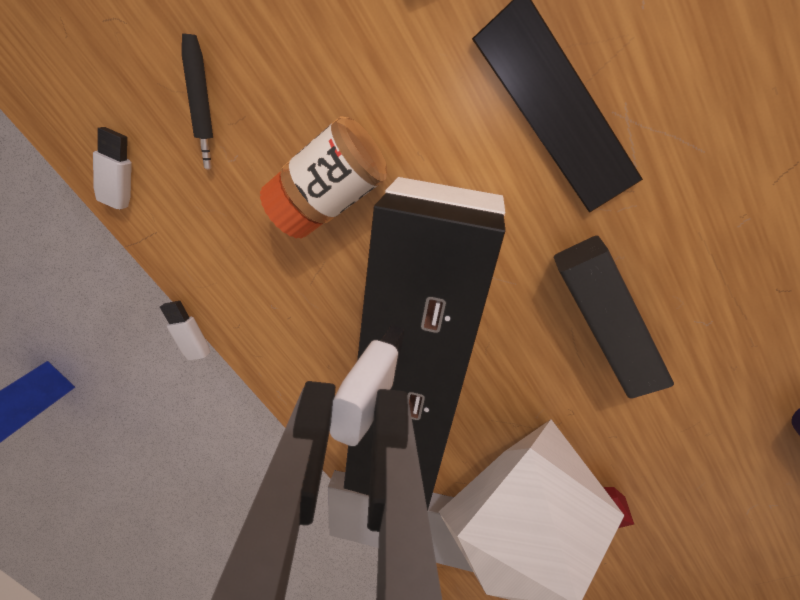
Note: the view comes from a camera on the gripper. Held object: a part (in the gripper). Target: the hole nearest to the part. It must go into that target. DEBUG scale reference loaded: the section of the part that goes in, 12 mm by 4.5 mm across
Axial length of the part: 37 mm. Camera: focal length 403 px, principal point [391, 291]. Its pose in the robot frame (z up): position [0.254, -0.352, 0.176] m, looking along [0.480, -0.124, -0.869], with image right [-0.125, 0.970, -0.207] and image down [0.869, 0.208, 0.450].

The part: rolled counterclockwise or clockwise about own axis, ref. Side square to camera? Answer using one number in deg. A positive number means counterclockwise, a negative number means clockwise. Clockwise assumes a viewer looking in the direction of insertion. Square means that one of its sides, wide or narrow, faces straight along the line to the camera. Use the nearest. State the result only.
18
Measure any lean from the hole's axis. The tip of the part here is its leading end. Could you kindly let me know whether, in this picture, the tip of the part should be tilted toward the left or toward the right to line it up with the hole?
The tip should be tilted toward the left.
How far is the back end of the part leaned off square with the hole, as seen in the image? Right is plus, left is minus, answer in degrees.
-8°
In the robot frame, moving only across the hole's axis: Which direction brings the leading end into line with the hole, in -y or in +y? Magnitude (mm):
+y, 9.5 mm
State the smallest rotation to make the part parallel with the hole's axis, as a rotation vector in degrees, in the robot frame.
[-8, 0, 0]
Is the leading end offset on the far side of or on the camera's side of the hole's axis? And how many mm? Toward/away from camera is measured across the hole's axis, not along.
camera's side, 1.9 mm
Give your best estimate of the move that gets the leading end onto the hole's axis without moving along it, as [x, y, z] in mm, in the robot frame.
[2.7, 9.5, 0.0]
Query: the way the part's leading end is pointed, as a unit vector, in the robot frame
[0.00, 0.13, -0.99]
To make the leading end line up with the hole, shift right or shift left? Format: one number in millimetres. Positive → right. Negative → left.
9.7
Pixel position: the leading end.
[395, 342]
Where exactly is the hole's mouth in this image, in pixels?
[433, 315]
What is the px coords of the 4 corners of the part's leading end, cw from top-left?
[391, 324], [405, 328], [399, 359], [386, 354]
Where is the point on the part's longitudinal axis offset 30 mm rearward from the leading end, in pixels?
[356, 404]
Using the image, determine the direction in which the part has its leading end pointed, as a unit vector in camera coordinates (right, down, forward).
[0.33, -0.42, 0.84]
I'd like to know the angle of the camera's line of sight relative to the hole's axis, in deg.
31°
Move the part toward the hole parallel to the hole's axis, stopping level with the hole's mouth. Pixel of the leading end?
[409, 303]
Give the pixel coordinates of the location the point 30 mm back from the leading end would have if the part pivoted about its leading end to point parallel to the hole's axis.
[371, 408]
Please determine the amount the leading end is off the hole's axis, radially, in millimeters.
9.9 mm
